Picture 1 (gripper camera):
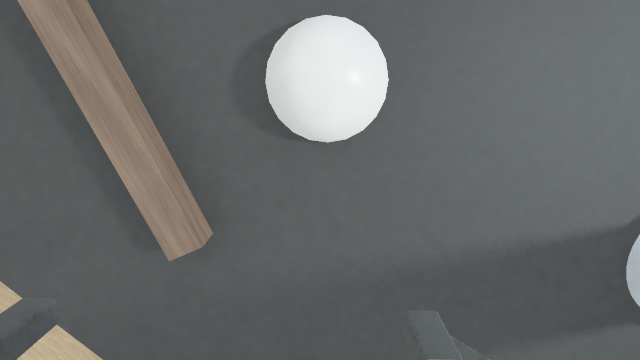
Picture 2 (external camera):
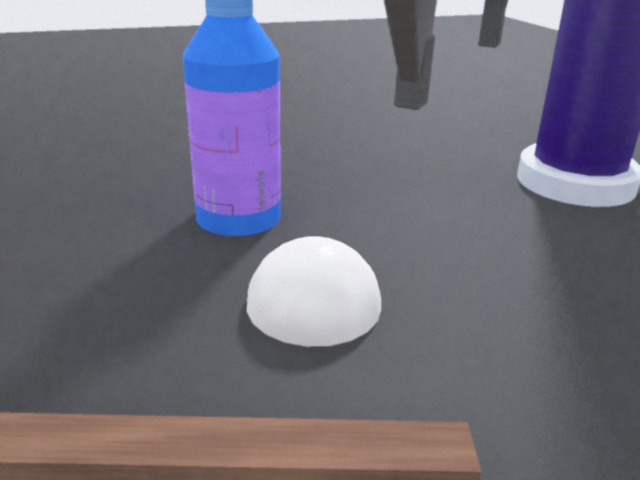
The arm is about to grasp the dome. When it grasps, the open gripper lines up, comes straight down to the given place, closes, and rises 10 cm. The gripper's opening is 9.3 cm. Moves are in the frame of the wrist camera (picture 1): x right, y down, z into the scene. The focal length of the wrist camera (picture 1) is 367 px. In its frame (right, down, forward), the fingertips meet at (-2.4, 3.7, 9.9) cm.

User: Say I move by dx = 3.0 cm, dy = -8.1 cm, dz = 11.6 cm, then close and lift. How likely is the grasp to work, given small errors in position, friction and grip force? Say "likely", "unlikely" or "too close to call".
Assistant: too close to call

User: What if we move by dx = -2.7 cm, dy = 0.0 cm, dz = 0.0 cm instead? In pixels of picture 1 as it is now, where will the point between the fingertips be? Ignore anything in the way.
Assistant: (132, 316)

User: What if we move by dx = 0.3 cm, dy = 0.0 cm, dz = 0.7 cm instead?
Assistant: (248, 307)

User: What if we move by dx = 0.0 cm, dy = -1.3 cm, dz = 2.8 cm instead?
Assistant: (251, 249)

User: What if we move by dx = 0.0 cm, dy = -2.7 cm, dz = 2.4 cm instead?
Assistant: (248, 210)
